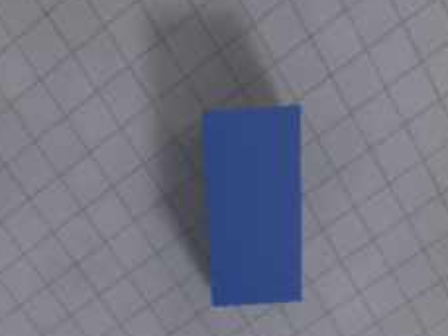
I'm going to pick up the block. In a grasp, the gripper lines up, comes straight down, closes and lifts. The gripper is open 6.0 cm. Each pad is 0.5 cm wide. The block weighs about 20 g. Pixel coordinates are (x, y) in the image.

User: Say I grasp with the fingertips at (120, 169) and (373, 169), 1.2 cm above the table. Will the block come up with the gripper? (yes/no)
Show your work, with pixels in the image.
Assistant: Way in: clear.
The fingers overlap it by 1.3 cm from their tips.
Width at the pads: 2.1 cm
Once gripped, the pads press on it head-on.
Weight: about 20 g
Center of mass: (250, 208), 0.9 cm horizontally from the middle of where it's gripped
The pads can hold that.
Answer: yes
